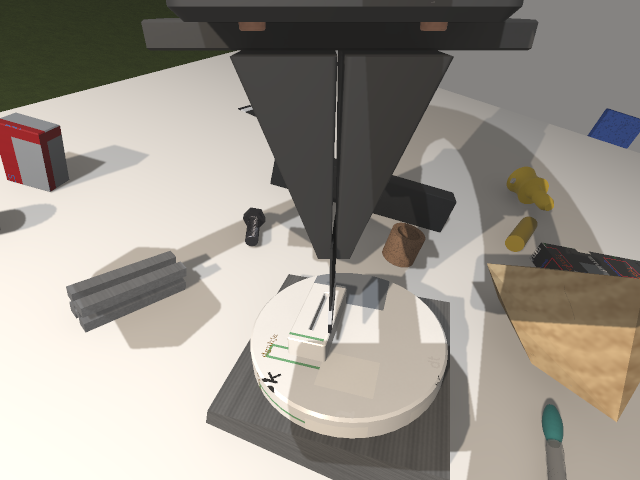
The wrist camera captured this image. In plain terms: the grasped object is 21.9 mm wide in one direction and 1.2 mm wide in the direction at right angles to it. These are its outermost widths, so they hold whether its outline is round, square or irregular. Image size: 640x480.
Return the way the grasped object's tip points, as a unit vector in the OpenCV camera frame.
[0.00, 0.85, 0.53]
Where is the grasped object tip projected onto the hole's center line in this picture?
(319, 287)
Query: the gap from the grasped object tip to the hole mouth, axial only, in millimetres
11.7 mm
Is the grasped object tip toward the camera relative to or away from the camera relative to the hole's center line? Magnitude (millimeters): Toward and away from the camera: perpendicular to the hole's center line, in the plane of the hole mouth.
toward, 13.3 mm
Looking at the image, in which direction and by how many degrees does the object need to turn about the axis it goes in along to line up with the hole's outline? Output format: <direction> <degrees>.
clockwise 11
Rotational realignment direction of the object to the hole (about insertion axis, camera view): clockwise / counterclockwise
clockwise
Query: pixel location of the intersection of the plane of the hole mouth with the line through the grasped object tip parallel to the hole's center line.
(331, 334)
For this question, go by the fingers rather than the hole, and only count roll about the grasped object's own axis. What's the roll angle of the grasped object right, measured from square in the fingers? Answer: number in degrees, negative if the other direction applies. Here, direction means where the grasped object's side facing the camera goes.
-6
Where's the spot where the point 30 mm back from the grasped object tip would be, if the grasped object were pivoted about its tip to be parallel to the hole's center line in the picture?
(332, 241)
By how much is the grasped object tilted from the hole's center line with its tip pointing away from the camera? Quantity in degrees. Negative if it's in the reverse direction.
0
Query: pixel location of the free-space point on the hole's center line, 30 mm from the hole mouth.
(318, 248)
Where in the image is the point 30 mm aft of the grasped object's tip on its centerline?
(333, 240)
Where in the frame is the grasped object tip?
(332, 311)
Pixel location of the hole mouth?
(319, 309)
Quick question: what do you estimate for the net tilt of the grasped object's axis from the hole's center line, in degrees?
1 degree
